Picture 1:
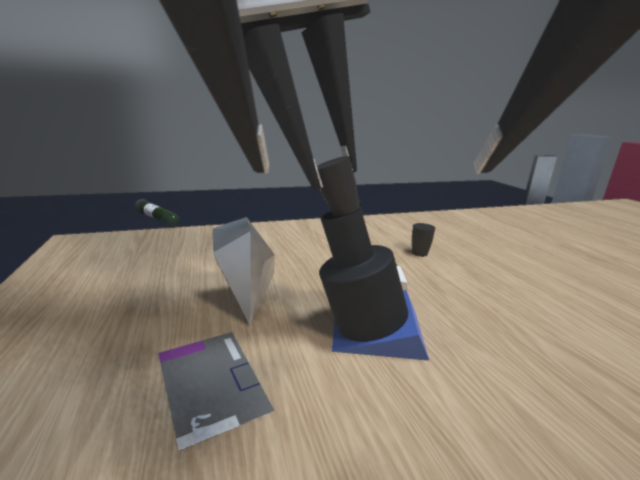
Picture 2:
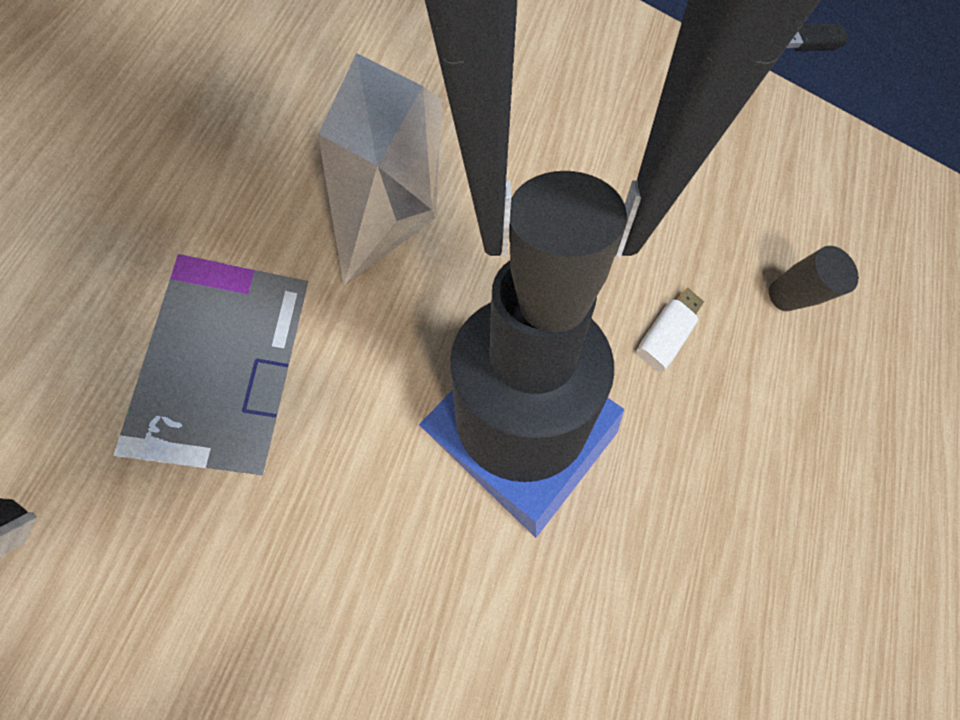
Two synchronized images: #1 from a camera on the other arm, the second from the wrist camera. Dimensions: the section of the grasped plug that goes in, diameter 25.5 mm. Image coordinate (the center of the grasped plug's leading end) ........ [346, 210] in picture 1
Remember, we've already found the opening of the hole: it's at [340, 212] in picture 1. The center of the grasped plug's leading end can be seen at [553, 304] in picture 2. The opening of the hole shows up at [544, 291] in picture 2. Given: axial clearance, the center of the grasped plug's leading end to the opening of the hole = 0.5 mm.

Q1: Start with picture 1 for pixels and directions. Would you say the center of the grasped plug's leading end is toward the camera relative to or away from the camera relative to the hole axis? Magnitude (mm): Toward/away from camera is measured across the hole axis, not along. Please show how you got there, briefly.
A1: Picture 1: leading end at [346, 210], hole at [340, 212]
Picture 2: leading end at [553, 304], hole at [544, 291]
Let g be the gap along the axis, d the offset away from picture 1's camera, and s the offset to the right in picture 1
s ≈ 4.6 mm
In picture 1 it looks -0.2 mm out along the axis: 0.96 g + 0.27 d = -0.2
In picture 2 it looks -3.0 mm out along the axis: 0.6 g + 0.74 d - 0.31 s = -3.0
Solving: g = 0.5 mm, d = -2.5 mm
Answer: toward, 2.5 mm
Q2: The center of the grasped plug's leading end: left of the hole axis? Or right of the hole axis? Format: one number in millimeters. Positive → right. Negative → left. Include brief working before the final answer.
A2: Leading end at [346, 210], hole at [340, 212]
Gap along the axis ≈ 0.5 mm
Pushed straight in, it lands at [346, 211]
Its miss has a component of 6.4 px right
Scale that way ≈ 1.39 px/mm
Offset = 6.4 / 1.39 = 4.6 mm
Answer: 4.6
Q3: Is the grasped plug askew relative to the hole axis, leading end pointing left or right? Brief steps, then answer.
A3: Leading end at [346, 210]
30 mm back along its center line: [333, 171]
If it were straight, that would be at [334, 170]
The difference has a component of 1.6 px left
At about 1.45 px/mm, that's 1.6 / 1.45 = 1.1 mm
Its rear end leans asin(1.1 / 30) = 2° that way, so its leading end points right
Answer: right
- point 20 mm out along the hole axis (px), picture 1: [332, 186]
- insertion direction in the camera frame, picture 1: [0.30, 0.90, 0.32]
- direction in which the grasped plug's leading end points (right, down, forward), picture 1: [0.33, 0.89, 0.32]
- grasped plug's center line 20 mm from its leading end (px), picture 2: [560, 257]
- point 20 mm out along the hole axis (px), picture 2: [552, 246]
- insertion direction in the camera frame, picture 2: [0.00, 0.48, 0.88]
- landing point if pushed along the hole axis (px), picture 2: [553, 305]
